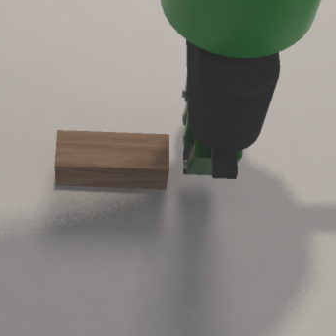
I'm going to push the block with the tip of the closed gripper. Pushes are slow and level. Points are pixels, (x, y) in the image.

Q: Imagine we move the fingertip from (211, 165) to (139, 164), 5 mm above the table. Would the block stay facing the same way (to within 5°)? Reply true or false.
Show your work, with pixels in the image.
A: In the image, it goes mostly left.
The center of mass is at (111, 160). Projected to the push's height, it's at (111, 165).
The push's line passes through the center of mass.
Pushing left, through the center of mass, slides it with almost no turn.
Answer: true
